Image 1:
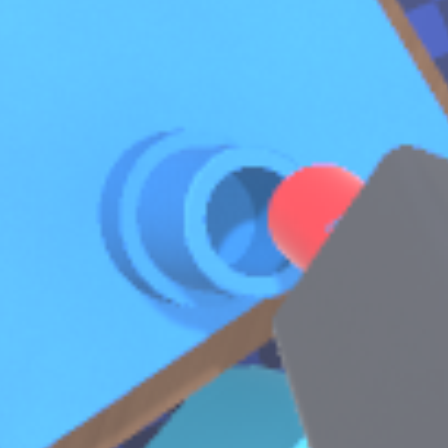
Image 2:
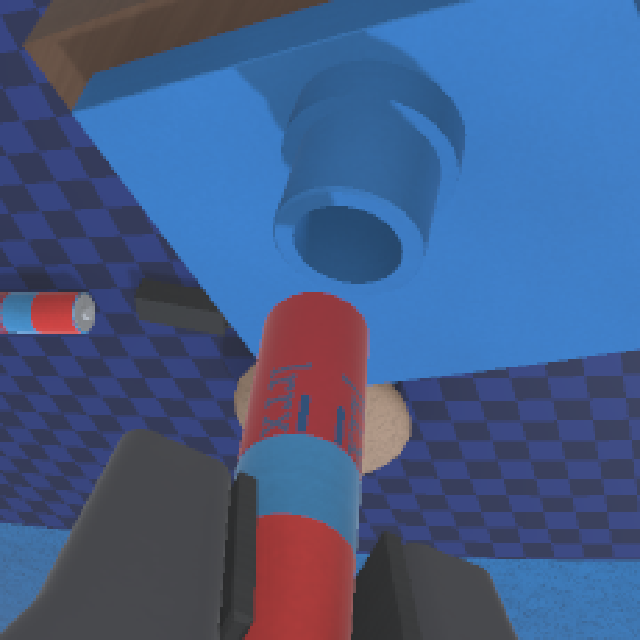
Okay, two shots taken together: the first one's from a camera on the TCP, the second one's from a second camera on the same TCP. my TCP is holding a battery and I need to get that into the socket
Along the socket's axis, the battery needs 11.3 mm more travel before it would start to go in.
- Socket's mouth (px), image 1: (256, 221)
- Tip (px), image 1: (318, 213)
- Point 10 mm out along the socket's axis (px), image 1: (304, 224)
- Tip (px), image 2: (316, 334)
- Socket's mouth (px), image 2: (347, 246)
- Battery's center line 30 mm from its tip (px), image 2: (288, 553)
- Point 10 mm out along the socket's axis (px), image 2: (327, 319)
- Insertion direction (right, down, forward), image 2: [0.25, -0.69, 0.68]
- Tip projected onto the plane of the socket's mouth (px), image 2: (339, 251)
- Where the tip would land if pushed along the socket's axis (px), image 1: (262, 210)
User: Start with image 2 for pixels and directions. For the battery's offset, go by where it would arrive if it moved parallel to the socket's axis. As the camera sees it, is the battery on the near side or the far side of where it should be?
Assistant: the far side
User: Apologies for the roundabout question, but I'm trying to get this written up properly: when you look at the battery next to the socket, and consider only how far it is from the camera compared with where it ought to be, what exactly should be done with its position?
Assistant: Move it closer to the camera
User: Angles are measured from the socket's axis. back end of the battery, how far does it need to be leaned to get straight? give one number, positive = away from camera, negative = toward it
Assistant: +19°
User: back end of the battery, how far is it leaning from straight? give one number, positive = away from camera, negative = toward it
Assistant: -19°
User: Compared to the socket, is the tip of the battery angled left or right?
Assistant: Left.
